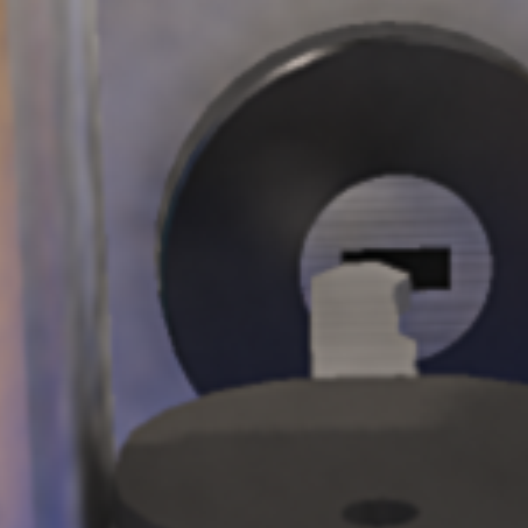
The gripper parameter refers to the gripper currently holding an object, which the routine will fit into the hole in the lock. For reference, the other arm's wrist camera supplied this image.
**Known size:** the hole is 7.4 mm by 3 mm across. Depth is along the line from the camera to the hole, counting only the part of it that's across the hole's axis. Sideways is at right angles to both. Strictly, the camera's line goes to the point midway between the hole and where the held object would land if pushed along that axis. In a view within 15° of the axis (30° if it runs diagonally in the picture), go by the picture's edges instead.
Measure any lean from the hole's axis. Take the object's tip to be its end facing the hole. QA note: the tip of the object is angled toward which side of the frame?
Right
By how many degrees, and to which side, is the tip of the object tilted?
5.7° to the right
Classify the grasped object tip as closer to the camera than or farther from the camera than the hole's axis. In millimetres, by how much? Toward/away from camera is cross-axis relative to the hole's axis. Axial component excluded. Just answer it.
1 mm closer
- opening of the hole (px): [396, 269]
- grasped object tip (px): [362, 279]
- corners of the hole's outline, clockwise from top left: [340, 249], [451, 246], [451, 290], [340, 293]
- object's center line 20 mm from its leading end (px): [369, 377]
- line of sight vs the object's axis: 16.7°
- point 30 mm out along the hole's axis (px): [459, 396]
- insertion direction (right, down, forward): [-0.15, -0.24, 0.96]
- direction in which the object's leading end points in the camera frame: [-0.06, -0.29, 0.96]
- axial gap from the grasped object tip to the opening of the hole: 3 mm
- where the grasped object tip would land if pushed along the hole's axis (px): [358, 269]
